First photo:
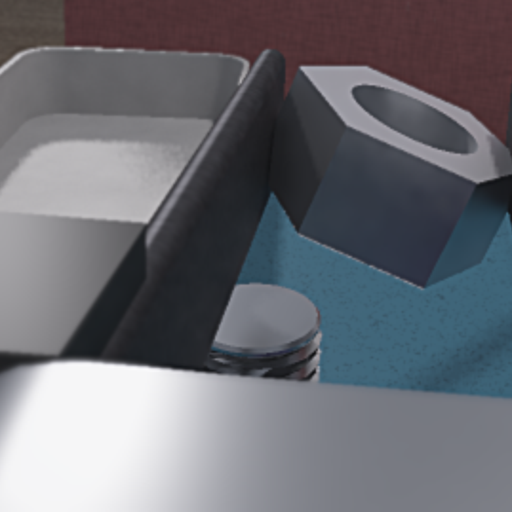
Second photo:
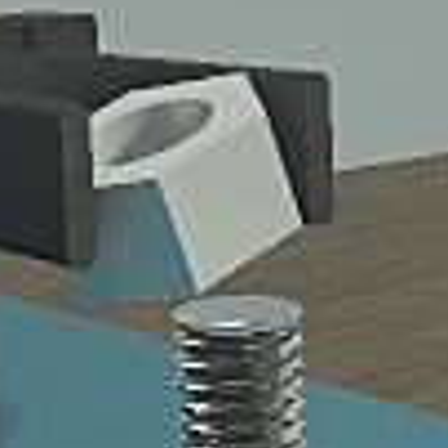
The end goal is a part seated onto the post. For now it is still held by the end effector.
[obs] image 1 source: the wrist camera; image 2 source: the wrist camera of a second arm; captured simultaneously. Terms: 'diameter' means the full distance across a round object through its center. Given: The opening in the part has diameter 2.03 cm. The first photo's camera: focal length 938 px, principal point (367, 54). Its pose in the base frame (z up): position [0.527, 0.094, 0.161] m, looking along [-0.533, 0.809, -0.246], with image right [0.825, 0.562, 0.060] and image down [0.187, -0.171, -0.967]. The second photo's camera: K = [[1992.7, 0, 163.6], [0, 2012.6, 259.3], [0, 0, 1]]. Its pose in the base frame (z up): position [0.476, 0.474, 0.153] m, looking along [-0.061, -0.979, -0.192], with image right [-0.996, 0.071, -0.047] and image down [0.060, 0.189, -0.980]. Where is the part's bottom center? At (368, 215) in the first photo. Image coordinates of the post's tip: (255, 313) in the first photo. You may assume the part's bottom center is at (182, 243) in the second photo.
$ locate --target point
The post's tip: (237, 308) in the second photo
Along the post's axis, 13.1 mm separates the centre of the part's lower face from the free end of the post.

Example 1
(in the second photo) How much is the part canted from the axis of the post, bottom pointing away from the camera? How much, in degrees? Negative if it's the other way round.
13
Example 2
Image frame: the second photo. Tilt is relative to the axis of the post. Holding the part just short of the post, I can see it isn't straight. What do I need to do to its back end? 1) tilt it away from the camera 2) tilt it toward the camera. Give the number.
1
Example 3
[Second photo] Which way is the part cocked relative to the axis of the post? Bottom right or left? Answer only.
right
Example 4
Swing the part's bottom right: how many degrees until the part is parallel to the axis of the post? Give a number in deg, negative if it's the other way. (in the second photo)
-16
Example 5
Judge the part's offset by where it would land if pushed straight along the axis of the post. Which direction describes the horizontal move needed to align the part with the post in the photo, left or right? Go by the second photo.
Right
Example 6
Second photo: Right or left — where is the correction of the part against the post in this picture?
Right
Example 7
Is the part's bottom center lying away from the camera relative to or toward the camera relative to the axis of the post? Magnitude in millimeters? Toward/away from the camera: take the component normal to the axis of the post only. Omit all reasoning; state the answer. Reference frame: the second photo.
toward, 15.8 mm
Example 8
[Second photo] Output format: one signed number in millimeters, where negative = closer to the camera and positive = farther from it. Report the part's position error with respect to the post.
-15.8
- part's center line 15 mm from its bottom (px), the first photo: (409, 129)
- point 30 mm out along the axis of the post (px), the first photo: (262, 119)
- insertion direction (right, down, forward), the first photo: [-0.06, 0.97, 0.25]
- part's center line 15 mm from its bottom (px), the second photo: (147, 145)
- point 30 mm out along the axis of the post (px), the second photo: (228, 104)
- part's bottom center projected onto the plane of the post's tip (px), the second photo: (187, 335)
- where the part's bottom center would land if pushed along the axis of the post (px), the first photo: (363, 294)
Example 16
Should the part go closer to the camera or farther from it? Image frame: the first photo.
Closer
